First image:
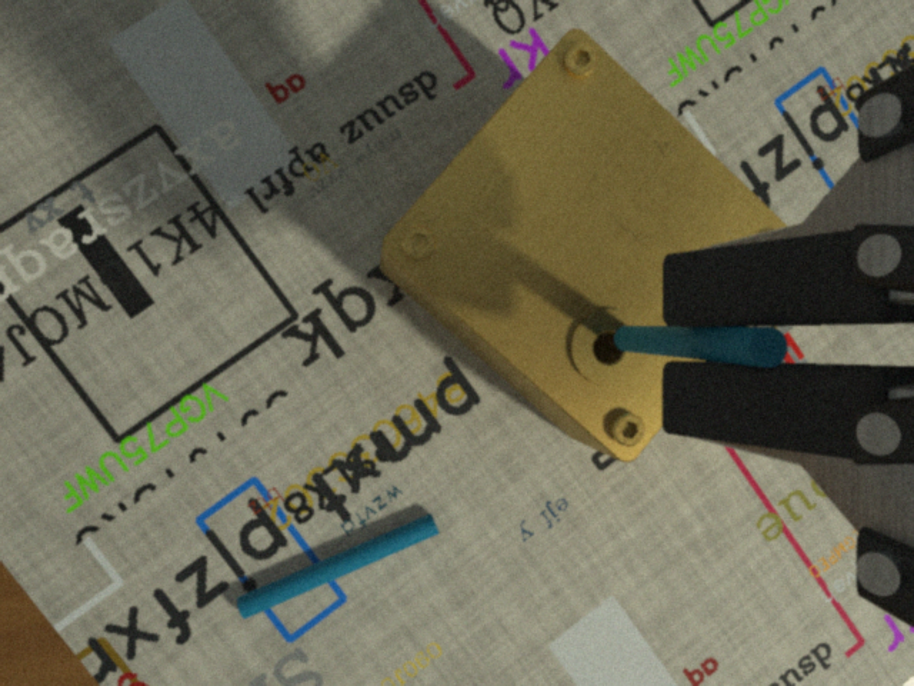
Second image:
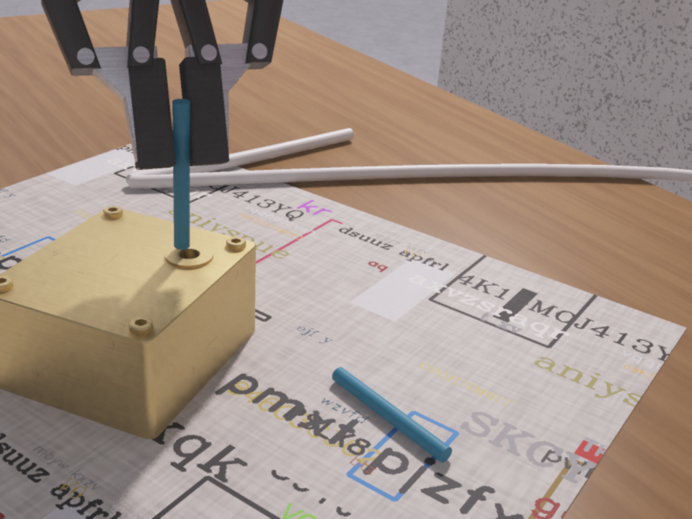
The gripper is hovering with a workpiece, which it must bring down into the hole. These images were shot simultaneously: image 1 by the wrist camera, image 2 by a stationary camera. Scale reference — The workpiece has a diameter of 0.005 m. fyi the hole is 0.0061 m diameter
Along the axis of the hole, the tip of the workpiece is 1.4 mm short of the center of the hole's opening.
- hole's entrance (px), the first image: (609, 347)
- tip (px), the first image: (626, 338)
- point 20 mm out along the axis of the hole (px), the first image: (651, 348)
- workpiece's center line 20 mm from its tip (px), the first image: (673, 341)
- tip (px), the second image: (181, 246)
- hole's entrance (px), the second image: (189, 253)
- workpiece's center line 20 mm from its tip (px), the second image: (181, 187)
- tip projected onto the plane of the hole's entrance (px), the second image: (182, 250)
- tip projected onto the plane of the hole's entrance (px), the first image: (624, 338)
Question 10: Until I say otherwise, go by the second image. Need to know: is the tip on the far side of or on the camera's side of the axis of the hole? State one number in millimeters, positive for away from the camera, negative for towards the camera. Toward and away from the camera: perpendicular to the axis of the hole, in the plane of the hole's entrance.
2.6
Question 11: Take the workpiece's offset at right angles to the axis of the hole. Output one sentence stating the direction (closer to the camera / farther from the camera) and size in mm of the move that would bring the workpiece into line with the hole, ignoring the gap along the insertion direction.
Move it 2.6 mm closer to the camera.
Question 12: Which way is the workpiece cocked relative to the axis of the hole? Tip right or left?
left
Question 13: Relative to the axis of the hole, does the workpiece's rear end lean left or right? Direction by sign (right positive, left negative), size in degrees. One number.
2
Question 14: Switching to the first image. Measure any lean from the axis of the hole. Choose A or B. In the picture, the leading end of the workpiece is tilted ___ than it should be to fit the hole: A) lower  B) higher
B
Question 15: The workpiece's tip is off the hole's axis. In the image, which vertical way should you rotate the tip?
Down
